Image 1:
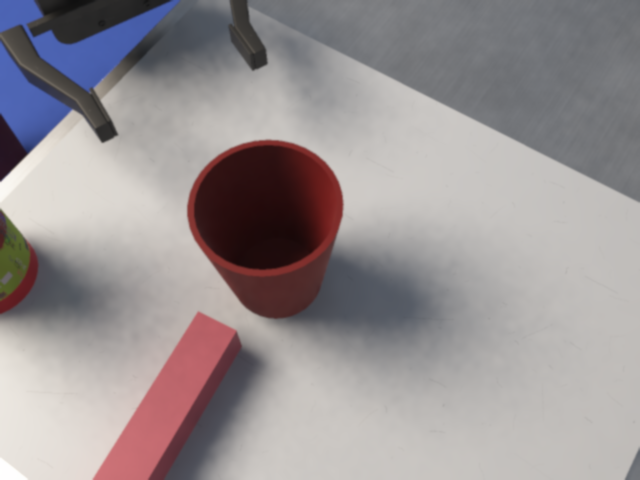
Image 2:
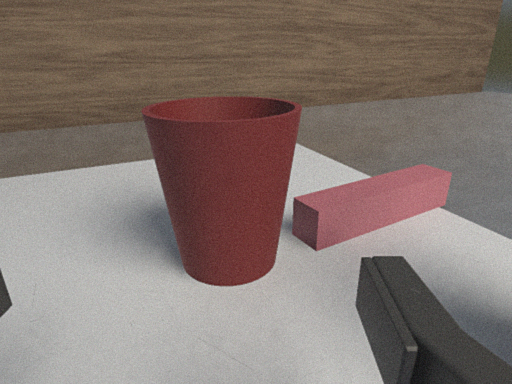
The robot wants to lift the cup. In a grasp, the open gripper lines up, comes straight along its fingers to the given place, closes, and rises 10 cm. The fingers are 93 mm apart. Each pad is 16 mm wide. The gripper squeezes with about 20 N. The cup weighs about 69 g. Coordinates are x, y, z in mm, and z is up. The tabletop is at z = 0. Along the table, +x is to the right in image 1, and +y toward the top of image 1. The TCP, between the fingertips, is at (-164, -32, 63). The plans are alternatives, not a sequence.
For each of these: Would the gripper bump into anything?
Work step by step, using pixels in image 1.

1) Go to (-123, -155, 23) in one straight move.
Path of the gripper's tip: (185, 95) to (250, 306)
Height above the table: 63 mm to 23 mm
After 97 mm, a finger hits the cup at (297, 201).
Answer: Yes

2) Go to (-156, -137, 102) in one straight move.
Path of the gripper's tip: (185, 95) to (169, 213)
Height above the table: 63 mm to 102 mm
After 85 mm, a finger hits the cup at (251, 142).
Answer: Yes
